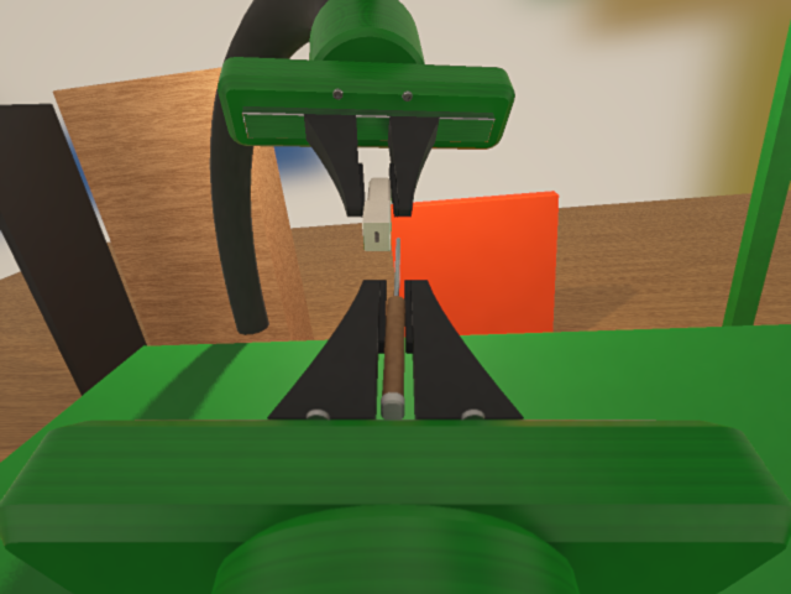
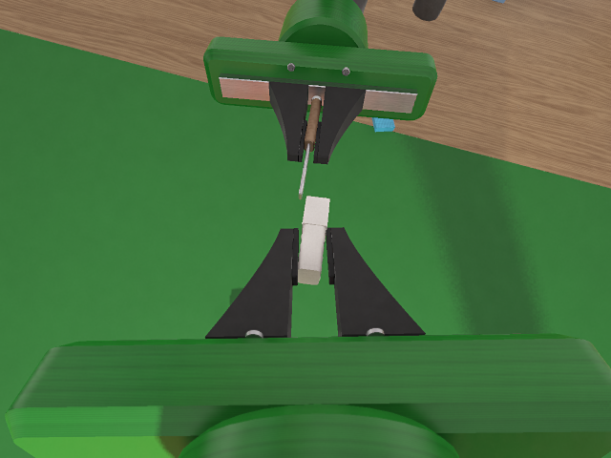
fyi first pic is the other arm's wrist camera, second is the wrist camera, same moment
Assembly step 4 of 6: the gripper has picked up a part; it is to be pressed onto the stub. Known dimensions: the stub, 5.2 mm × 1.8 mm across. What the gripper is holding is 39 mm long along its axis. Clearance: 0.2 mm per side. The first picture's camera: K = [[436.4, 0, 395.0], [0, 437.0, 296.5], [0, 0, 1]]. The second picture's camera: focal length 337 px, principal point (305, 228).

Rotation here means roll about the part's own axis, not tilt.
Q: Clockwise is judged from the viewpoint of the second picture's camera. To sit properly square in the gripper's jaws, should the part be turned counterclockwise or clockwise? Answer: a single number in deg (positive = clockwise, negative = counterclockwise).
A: -5
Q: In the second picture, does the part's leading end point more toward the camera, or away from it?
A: away
